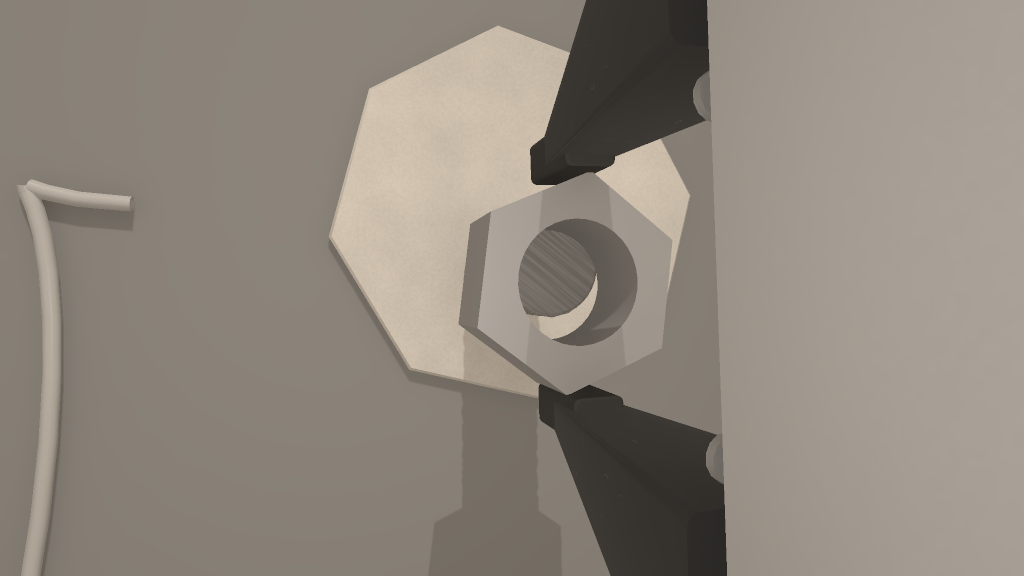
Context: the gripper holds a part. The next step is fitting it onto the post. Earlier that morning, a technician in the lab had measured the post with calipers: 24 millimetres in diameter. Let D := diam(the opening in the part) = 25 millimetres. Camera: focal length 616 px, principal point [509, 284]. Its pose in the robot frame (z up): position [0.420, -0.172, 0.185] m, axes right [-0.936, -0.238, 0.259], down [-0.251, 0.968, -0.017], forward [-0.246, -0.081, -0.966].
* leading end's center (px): [546, 284]
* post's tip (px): [551, 266]
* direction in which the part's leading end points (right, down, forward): [-0.26, 0.03, 0.97]
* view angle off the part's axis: 18°
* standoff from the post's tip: 1.8 mm
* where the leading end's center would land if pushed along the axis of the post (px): [544, 284]
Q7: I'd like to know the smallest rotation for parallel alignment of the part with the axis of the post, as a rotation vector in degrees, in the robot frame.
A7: [0, 0, 0]
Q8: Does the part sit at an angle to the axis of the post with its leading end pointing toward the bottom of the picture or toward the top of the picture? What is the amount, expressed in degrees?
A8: down, 1°
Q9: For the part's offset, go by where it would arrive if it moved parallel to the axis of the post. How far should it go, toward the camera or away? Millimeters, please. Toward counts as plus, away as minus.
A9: -2.2 mm
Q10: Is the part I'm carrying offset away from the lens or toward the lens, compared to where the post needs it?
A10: It's offset toward the lens.
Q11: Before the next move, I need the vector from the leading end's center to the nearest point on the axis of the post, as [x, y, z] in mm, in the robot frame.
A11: [-0.7, -4.6, 0.0]
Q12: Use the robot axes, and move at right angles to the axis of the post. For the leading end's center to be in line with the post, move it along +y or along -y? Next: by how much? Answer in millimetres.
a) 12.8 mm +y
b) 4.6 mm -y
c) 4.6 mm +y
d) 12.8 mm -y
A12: b
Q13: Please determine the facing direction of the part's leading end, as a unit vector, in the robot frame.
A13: [0.00, 0.01, -1.00]
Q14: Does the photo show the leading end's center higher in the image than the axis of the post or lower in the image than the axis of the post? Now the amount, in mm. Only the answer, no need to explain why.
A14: lower, 4.1 mm
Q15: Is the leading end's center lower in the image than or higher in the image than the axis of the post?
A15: lower
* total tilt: 1°
